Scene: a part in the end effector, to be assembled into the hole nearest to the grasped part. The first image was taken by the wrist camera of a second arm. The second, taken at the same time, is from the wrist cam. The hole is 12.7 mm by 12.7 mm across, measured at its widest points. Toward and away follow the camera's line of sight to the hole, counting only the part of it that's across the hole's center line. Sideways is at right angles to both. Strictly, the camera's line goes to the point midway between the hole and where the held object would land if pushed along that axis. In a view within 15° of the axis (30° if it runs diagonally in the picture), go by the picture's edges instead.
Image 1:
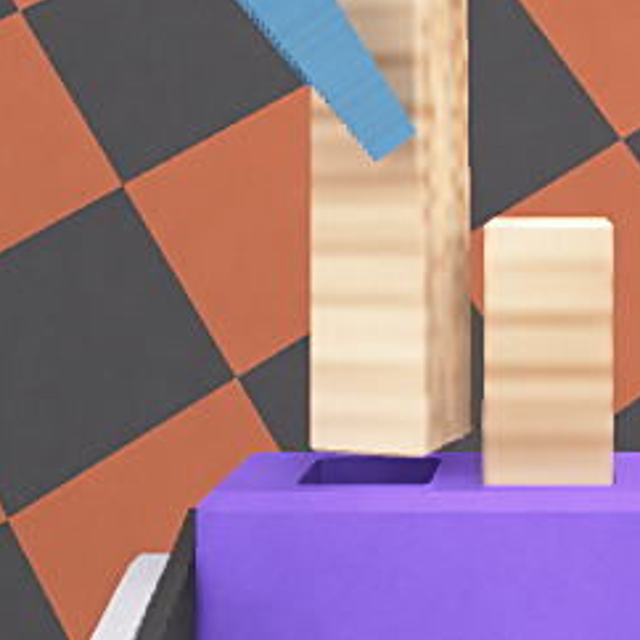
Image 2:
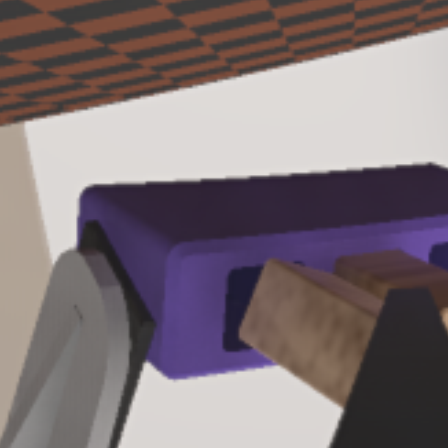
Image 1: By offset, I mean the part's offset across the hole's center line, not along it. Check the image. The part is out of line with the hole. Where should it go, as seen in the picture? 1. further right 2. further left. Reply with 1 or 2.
2
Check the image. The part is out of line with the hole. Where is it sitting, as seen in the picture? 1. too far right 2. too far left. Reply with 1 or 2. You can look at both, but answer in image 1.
1
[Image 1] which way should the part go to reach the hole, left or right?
left
